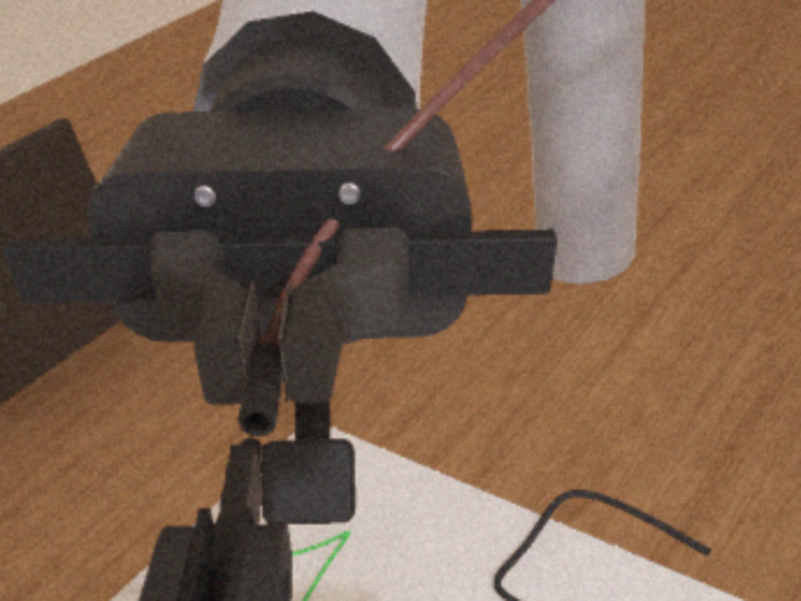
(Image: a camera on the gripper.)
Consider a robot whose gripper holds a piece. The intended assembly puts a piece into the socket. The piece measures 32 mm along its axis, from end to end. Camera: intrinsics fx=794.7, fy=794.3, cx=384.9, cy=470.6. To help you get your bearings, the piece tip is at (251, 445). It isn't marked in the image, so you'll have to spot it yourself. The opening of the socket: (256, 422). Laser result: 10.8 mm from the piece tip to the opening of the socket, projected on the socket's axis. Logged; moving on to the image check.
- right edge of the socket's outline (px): (268, 425)
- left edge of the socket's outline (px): (244, 420)
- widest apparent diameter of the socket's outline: 24 px
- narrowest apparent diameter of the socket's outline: 19 px
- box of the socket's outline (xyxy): [244, 413, 268, 432]
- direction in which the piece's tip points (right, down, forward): [-0.01, -0.70, 0.72]
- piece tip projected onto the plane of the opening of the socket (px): (257, 409)

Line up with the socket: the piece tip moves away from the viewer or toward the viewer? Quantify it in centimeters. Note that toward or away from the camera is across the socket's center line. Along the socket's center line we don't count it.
away, 0.3 cm

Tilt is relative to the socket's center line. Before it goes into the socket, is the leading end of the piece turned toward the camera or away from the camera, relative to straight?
toward

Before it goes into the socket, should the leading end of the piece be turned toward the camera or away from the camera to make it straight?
away
